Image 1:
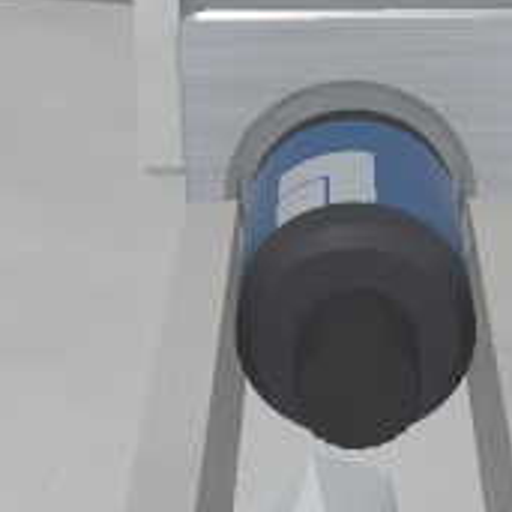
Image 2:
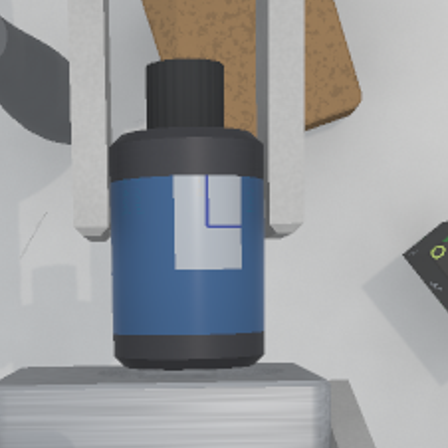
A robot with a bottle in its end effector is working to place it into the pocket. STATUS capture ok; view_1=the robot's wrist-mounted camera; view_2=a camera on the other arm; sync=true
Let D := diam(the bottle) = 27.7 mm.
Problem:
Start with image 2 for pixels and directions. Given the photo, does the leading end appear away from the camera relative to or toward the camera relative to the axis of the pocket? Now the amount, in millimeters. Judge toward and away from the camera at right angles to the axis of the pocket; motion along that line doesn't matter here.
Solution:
Toward, 0.5 mm

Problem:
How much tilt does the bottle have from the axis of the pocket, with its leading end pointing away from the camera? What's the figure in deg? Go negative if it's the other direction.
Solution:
0

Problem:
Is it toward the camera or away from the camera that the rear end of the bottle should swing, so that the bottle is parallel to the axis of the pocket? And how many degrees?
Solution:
0 deg

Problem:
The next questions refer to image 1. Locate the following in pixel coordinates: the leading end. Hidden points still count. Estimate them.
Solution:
(352,200)

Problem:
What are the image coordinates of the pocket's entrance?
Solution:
(351,200)

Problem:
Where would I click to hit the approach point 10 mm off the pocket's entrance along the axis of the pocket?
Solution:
(351,231)

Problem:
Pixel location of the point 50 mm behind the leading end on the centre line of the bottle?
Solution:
(357,382)

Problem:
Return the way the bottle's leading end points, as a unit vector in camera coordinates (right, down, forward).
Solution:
[-0.06, -0.45, 0.89]

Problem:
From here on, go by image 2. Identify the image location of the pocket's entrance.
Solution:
(190,371)

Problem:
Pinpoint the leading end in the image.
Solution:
(189,365)

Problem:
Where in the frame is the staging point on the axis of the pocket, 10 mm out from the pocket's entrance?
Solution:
(190,316)

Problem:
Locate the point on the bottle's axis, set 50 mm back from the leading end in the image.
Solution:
(184,83)

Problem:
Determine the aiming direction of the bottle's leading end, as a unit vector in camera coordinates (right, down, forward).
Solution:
[0.02, 0.99, 0.14]

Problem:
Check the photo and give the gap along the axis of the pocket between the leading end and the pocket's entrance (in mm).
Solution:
1.2 mm

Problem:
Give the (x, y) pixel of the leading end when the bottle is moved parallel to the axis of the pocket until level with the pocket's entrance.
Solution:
(189,371)

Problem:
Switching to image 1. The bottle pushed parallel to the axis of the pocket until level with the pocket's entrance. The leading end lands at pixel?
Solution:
(352,196)

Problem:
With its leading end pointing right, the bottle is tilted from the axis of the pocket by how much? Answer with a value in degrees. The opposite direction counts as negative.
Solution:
0

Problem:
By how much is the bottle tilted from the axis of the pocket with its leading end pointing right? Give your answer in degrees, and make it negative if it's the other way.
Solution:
0
